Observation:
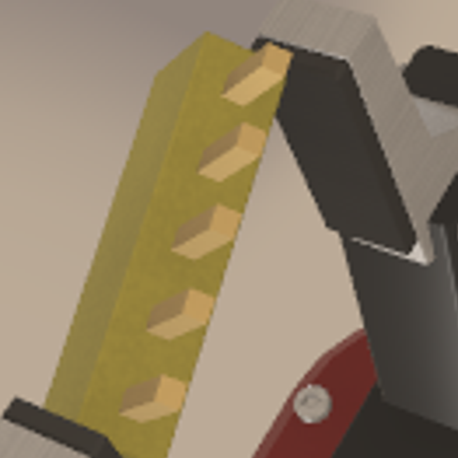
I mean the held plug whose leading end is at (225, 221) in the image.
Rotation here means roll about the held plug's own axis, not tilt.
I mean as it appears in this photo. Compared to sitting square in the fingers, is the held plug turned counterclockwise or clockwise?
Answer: counterclockwise
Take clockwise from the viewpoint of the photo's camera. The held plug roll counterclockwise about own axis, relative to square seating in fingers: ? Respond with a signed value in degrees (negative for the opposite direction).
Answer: +15
